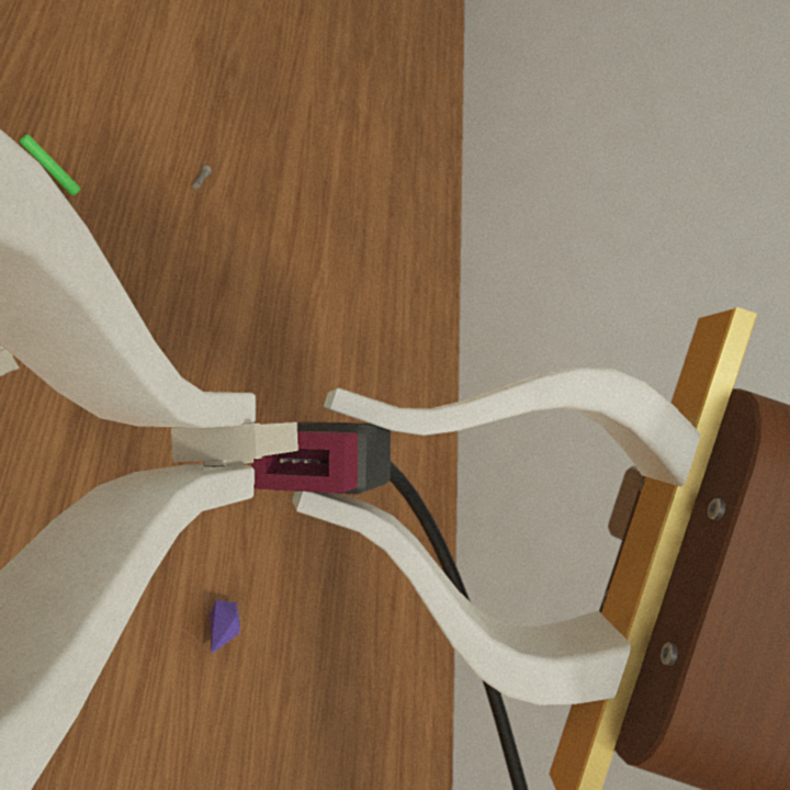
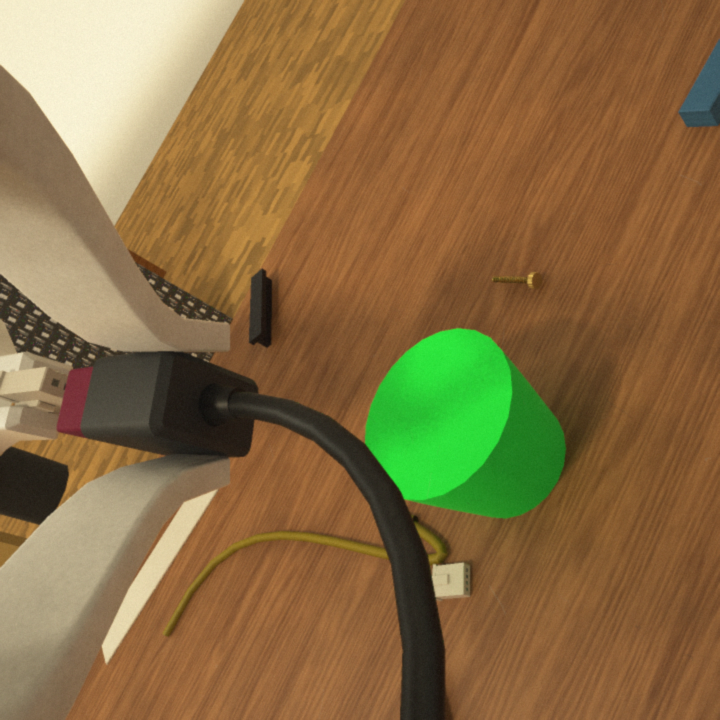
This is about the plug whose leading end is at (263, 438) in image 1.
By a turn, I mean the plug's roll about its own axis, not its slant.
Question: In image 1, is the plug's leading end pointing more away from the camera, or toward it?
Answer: Away
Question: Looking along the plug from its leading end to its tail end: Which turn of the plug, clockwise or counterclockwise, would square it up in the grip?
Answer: Counterclockwise
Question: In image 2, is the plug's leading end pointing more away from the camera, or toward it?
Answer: Toward
